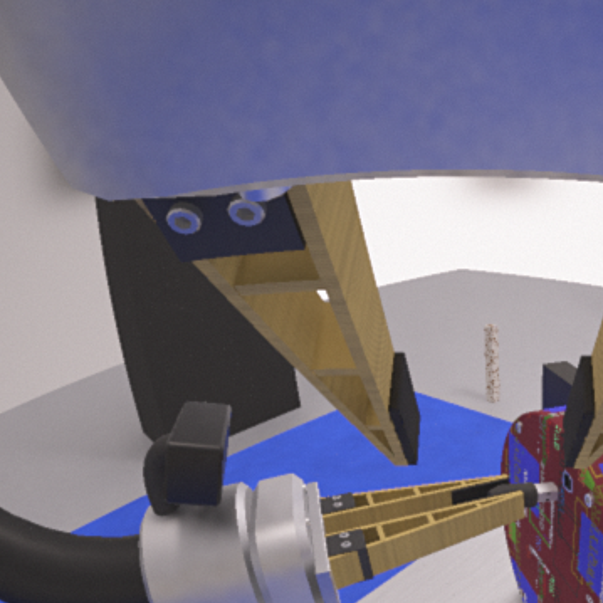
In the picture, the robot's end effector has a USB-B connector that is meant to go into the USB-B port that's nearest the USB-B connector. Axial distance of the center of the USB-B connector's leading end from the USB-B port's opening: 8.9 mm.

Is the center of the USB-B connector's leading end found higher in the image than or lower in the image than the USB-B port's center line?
lower
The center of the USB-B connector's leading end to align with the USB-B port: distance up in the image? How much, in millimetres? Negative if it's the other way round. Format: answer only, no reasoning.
3.6
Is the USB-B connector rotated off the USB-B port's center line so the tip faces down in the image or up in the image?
down
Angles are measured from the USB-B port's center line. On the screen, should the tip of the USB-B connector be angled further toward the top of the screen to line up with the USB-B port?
Yes
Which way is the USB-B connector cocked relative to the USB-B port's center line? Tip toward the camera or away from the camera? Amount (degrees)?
Hard to tell from this view: somewhere between 17.0 deg toward and 12.0 deg away. I'd look again from closer, or from another side.
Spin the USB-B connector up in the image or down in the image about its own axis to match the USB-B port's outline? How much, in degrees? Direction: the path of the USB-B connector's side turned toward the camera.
Hard to tell from this view: somewhere between 33.0 deg up and 17.0 deg down. A closer look or another angle would help.
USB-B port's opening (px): [567, 482]
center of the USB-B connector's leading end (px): [555, 492]
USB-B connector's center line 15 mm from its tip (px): [528, 495]
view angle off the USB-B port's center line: 66.6 deg
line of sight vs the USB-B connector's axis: 65.0 deg
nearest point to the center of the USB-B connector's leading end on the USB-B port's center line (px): [552, 485]
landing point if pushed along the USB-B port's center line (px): [570, 488]
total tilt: 6.6 deg
